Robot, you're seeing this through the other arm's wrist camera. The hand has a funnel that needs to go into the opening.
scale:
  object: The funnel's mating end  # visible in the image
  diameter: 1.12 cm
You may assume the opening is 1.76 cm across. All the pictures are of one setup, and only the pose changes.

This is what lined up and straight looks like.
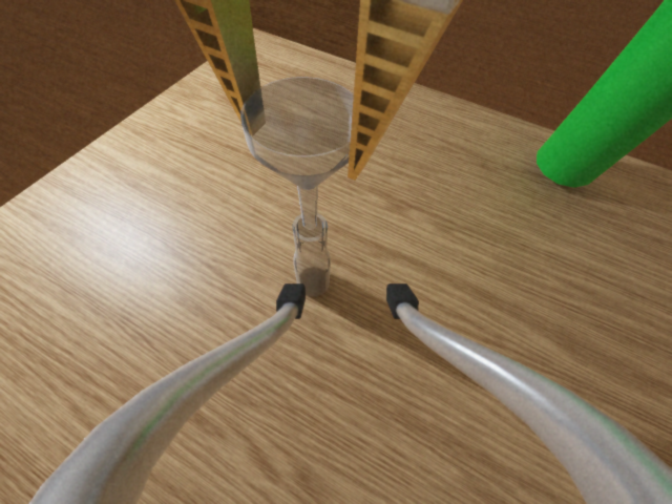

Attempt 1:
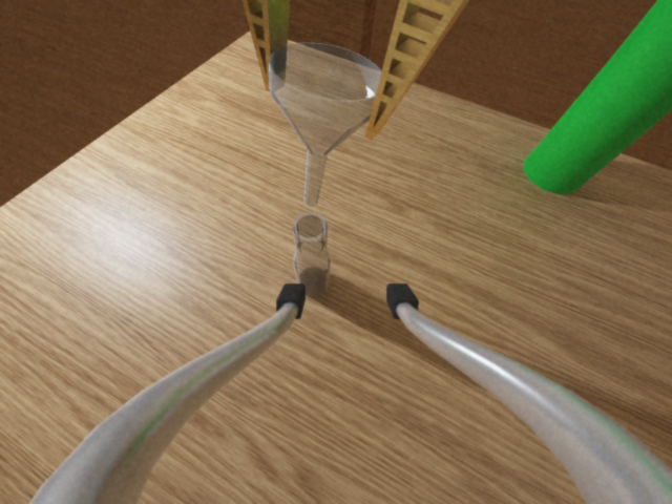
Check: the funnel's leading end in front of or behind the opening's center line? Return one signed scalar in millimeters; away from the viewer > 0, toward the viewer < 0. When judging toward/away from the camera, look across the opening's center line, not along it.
12
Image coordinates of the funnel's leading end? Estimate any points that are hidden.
(311, 201)
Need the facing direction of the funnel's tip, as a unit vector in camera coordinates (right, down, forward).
[-0.17, 0.56, 0.81]

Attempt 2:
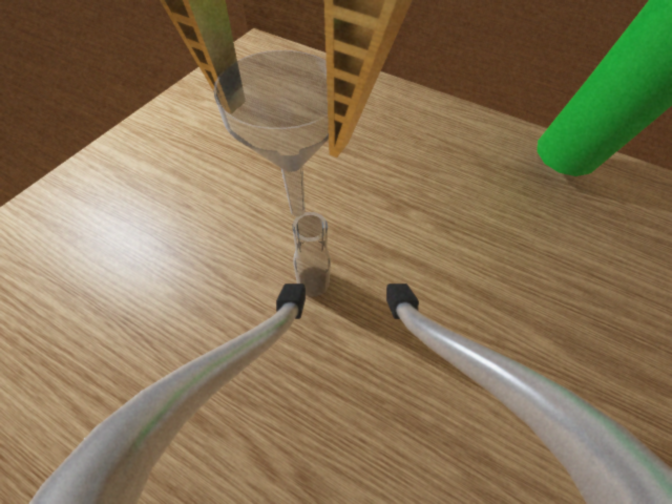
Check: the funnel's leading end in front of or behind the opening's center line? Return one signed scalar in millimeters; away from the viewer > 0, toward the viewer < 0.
5
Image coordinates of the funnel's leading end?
(297, 210)
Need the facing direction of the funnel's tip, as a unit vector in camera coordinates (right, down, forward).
[-0.03, 0.48, 0.88]

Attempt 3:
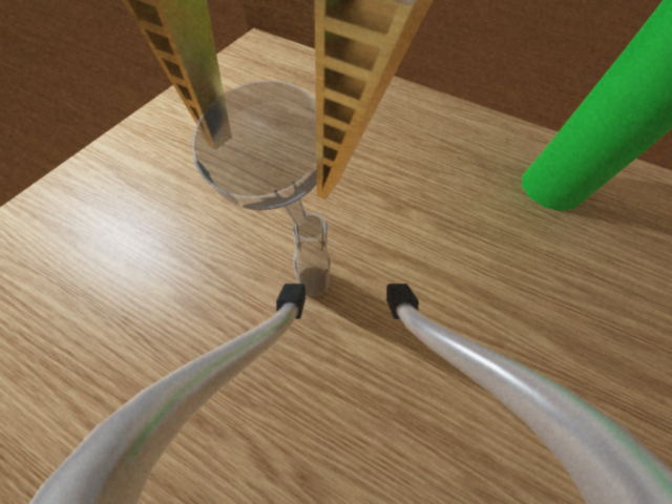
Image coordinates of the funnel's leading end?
(300, 218)
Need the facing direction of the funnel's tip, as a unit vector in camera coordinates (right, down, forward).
[0.07, 0.27, 0.96]

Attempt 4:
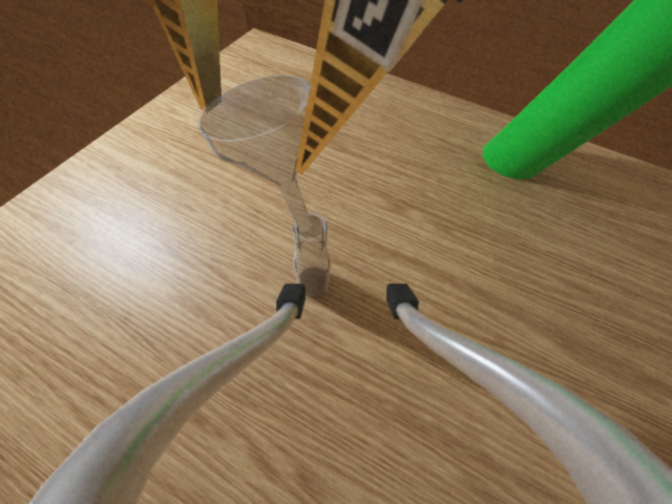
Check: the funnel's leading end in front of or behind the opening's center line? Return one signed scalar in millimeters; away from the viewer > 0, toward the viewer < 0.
-1
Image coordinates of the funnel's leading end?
(304, 225)
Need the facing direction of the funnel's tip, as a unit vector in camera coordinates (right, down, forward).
[0.18, 0.57, 0.80]

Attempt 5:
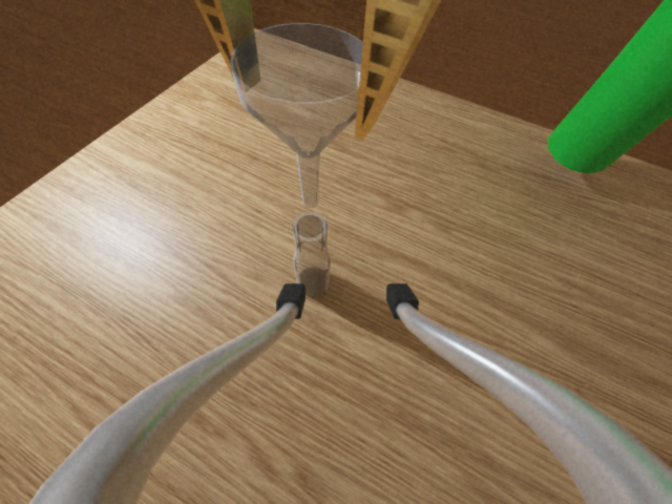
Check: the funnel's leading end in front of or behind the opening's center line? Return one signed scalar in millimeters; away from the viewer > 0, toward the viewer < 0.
2
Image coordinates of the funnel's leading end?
(310, 202)
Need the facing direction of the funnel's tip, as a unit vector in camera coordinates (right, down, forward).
[-0.05, 0.48, 0.88]

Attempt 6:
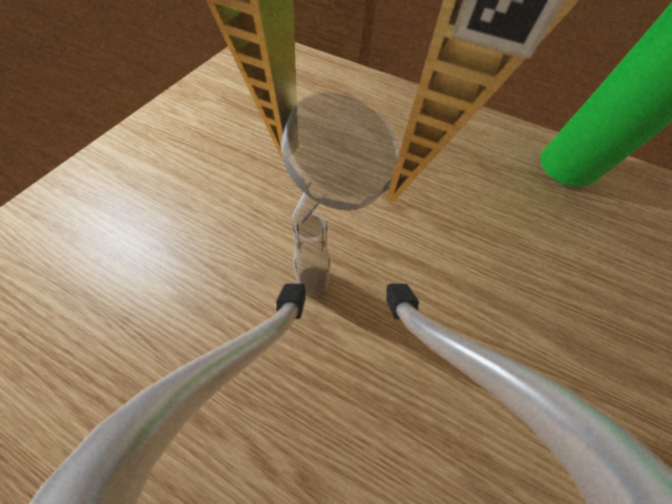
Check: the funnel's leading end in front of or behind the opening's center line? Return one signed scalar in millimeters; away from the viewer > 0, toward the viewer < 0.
5
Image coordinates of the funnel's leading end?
(299, 217)
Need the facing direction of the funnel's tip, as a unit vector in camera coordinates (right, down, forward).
[-0.36, 0.27, 0.89]

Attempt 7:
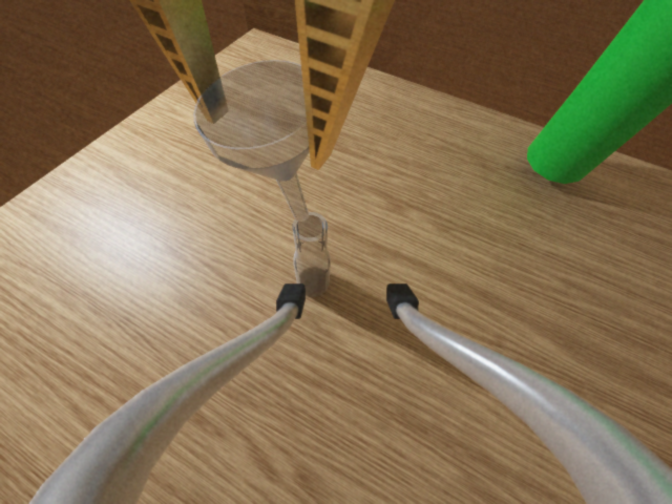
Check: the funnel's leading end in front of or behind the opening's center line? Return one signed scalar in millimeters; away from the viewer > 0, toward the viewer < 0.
2
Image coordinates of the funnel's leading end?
(301, 215)
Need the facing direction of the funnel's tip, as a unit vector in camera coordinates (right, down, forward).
[0.11, 0.44, 0.89]
